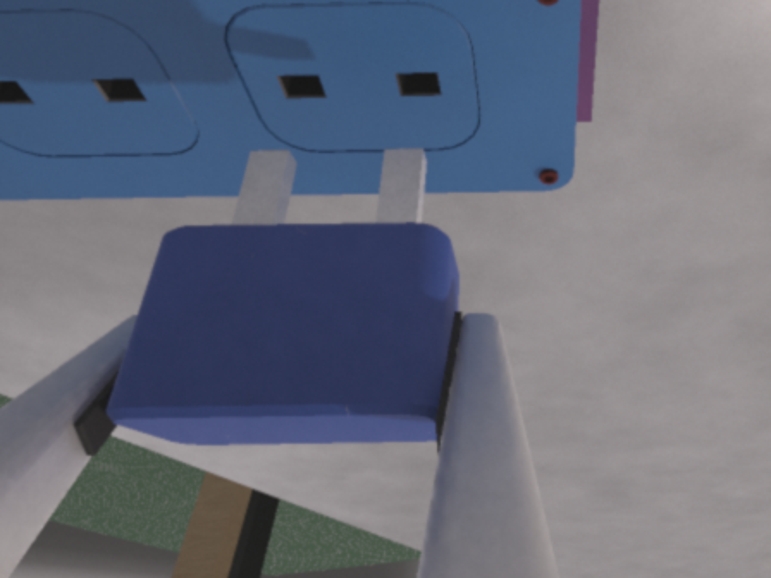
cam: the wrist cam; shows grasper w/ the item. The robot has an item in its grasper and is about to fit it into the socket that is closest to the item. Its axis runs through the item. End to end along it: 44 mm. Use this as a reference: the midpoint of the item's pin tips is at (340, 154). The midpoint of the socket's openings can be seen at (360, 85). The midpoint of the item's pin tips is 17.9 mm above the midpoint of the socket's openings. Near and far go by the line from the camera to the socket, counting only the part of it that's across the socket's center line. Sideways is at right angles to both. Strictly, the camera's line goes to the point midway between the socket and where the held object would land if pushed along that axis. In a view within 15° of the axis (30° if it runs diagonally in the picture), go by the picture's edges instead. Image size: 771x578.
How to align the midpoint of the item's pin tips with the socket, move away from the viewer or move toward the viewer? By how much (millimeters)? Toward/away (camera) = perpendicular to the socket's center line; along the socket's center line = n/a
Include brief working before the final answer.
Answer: Tip at (340, 154), socket at (360, 85)
Gap along the axis ≈ 17.9 mm
Pushed straight in, it lands at (360, 85)
Its miss has a component of 0.2 px away from the viewer
Scale that way ≈ 4.0 px/mm
Offset = 0.2 / 4.0 = 0.0 mm
=> 0.0 mm
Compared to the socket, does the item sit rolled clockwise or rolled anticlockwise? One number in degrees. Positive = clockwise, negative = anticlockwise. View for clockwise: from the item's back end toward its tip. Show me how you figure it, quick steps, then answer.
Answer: Across its tip, its midline runs from (256, 155) to (425, 153)
Matched to the socket, that would run from (256, 156) to (424, 151)
So it's rolled about 1° clockwise
=> +1
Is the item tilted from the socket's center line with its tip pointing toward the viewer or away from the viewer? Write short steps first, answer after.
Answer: Tip at (340, 154)
30 mm back along its center line: (310, 329)
If it were straight, that would be at (295, 312)
The difference has a component of 17.6 px away from the viewer
At about 3.47 px/mm, that's 17.6 / 3.47 = 5.1 mm
Its back end leans asin(5.1 / 30) = 10° that way, so its tip points toward the viewer
=> toward
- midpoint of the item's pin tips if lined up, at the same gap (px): (340, 153)
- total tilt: 11°
